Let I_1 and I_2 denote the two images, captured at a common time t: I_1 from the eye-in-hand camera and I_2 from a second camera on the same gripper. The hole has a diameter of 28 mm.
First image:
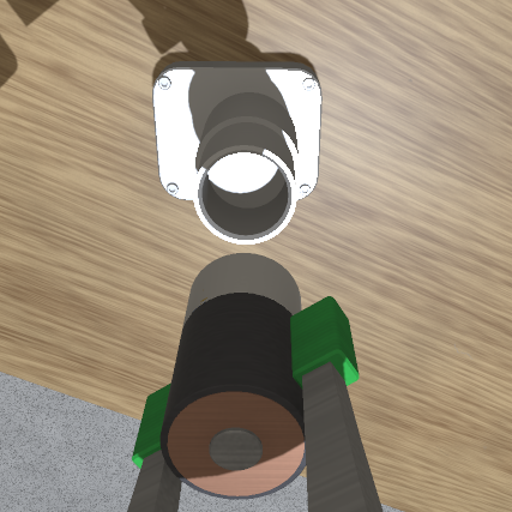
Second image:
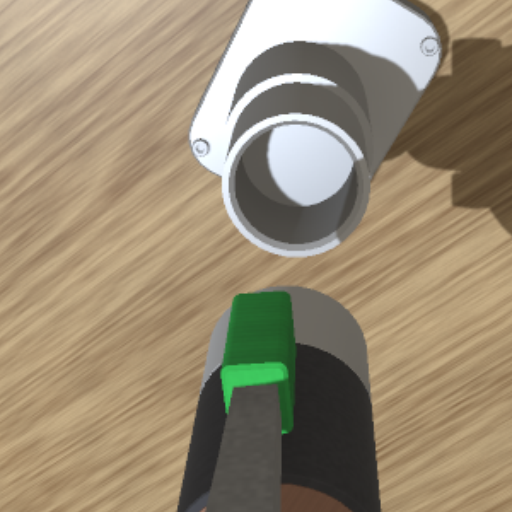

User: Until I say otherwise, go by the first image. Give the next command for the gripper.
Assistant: Move the grasped part 2.2 mm left and 1.5 mm to the far side. Then guide it straight in.
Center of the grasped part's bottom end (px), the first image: (245, 302)
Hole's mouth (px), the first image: (245, 196)
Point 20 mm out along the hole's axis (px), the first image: (242, 220)
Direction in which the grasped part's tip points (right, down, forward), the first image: [0.00, -0.54, 0.84]
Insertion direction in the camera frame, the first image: [0.00, -0.54, 0.84]
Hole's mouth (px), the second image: (296, 188)
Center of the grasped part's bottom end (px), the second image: (288, 356)
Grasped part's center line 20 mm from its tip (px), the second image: (284, 424)
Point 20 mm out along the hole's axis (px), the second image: (294, 221)
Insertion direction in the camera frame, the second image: [0.00, -0.54, 0.84]
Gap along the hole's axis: 72.0 mm
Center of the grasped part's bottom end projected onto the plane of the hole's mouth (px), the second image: (296, 199)
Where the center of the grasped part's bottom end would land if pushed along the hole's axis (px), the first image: (252, 193)
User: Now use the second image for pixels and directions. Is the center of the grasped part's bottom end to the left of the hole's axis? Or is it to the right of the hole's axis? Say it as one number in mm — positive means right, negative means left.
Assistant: 0.2
